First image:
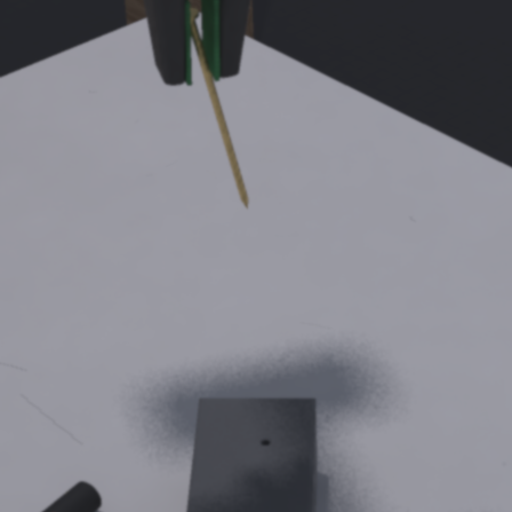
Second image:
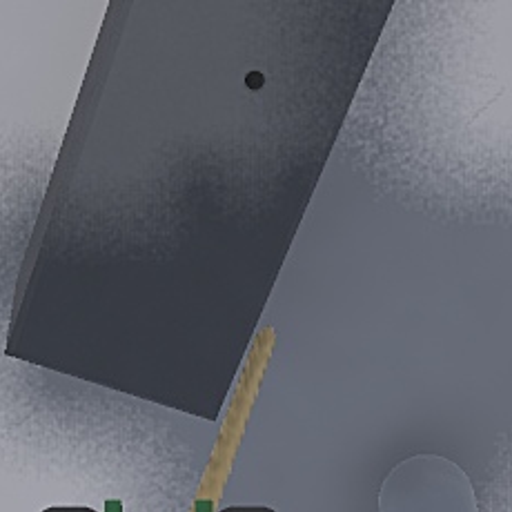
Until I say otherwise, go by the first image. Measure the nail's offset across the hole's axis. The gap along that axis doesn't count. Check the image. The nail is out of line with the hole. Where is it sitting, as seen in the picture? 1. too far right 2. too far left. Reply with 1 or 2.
2
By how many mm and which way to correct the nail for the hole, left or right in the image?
2 mm right
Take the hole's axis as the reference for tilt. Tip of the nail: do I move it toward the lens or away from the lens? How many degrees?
Toward the lens, 3°
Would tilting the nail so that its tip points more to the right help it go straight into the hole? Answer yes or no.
no
